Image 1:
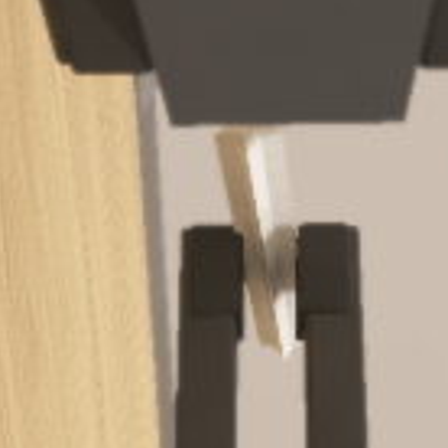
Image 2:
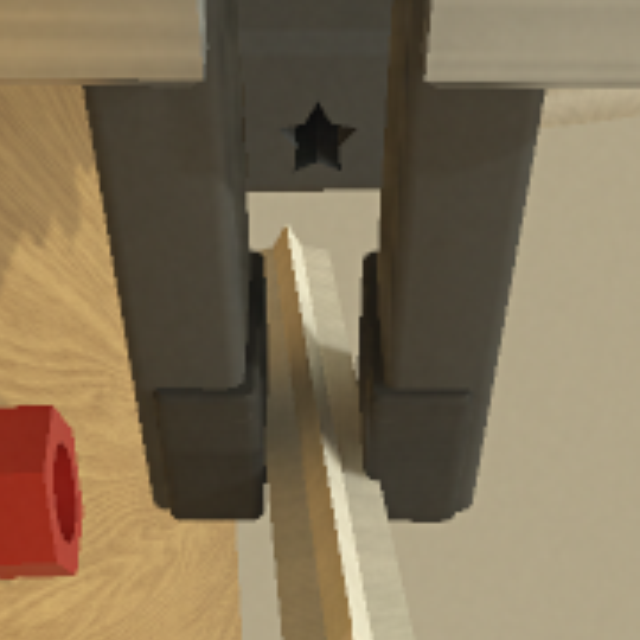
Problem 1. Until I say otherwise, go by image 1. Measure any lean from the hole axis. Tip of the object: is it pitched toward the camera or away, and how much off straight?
Away, 12.5°

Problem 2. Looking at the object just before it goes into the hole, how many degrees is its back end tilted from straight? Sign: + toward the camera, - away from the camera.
+12.5°

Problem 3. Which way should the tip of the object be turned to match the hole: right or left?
Right

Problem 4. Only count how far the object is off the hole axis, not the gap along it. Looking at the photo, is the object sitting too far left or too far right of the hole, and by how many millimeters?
Too far left, 5.0 mm
